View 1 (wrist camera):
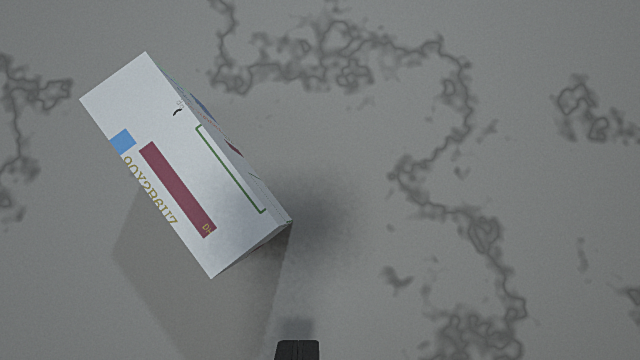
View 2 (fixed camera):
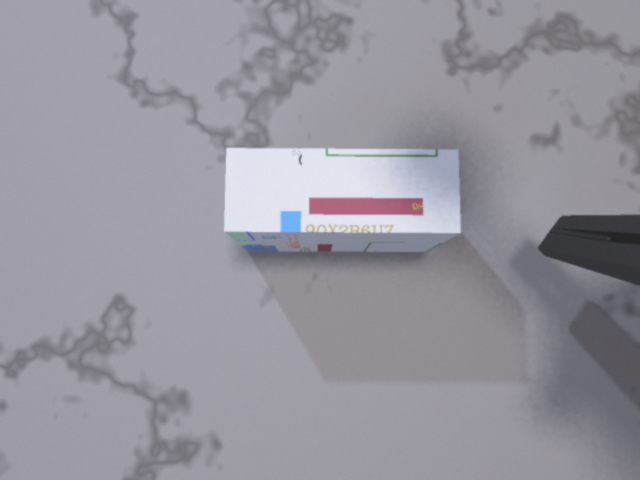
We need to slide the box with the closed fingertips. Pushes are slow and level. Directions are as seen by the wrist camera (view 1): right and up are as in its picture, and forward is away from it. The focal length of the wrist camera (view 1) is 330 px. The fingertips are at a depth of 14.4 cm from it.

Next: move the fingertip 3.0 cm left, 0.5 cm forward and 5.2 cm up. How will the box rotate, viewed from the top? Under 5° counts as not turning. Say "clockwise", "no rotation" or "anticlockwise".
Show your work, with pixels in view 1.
The push goes from (298, 343) to (232, 223).
In view 1, it goes mostly up.
The center of mass is at (206, 171).
The push's line passes through the center of mass.
Pushing up, through the center of mass, slides it with almost no turn.
Answer: no rotation
